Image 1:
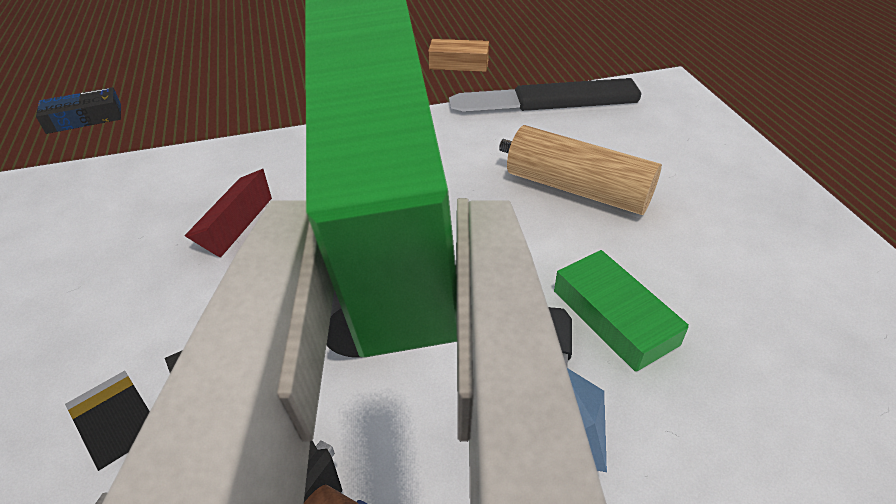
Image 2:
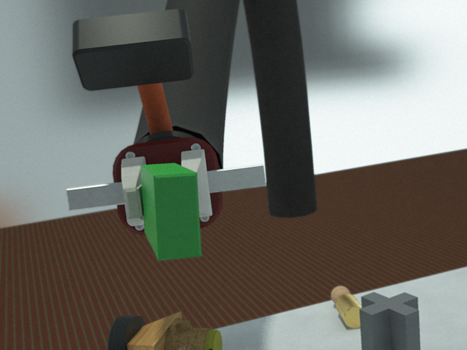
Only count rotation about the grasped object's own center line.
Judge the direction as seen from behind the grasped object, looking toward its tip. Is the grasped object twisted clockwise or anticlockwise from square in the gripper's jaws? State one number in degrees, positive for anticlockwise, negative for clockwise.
4
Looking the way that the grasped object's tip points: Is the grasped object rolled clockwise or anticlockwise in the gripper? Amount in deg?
Anticlockwise, 4°
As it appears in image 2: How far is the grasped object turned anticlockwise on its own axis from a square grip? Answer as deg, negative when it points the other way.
-4
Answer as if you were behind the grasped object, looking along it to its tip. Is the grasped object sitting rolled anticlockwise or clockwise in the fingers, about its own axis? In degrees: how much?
Anticlockwise, 4°
